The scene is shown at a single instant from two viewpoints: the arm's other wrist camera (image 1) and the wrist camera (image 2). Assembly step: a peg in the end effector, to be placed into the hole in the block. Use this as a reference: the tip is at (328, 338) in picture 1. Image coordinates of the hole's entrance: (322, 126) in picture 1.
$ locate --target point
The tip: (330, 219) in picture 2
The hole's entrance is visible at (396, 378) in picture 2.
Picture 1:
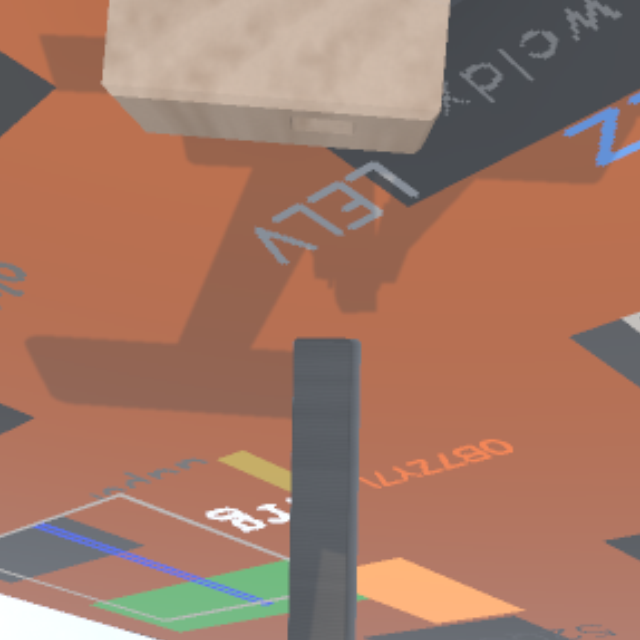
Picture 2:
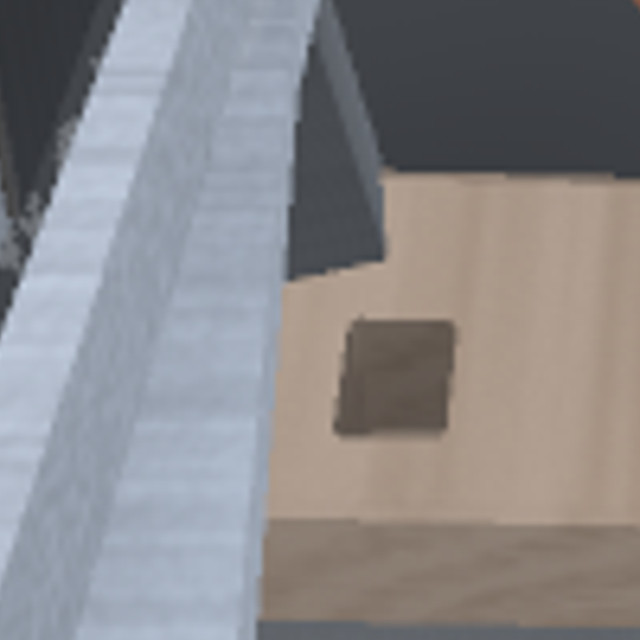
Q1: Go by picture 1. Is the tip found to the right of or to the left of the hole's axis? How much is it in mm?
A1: 3 mm right
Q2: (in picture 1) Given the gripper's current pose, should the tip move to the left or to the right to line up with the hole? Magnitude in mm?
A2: 3 mm left
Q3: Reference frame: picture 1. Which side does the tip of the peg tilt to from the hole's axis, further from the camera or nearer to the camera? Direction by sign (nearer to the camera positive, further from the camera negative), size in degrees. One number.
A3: -1.2
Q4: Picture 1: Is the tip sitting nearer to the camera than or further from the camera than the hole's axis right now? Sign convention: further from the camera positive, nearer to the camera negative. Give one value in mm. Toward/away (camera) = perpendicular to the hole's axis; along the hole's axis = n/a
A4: 0
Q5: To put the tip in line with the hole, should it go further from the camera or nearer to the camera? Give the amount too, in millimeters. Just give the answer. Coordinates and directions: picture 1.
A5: 0 mm
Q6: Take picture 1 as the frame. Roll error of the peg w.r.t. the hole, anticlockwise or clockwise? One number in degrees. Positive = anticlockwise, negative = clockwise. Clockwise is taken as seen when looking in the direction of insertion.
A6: 12.2
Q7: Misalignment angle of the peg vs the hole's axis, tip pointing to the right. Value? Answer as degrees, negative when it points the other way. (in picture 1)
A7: -3.9
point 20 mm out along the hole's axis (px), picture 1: (310, 271)
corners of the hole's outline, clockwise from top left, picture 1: (289, 116), (356, 121), (354, 134), (291, 129)
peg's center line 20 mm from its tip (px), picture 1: (325, 485)
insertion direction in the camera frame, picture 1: [0.09, -1.00, 0.02]
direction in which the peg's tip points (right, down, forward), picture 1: [0.02, -1.00, 0.04]
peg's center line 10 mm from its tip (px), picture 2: (310, 162)
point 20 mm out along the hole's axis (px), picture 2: (381, 275)
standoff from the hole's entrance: 29 mm
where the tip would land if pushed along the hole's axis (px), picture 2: (356, 371)
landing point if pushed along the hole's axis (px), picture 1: (346, 128)
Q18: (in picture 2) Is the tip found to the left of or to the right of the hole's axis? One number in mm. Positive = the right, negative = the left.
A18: -3
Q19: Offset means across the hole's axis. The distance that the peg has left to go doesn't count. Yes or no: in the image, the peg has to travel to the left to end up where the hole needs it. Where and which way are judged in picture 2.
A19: No
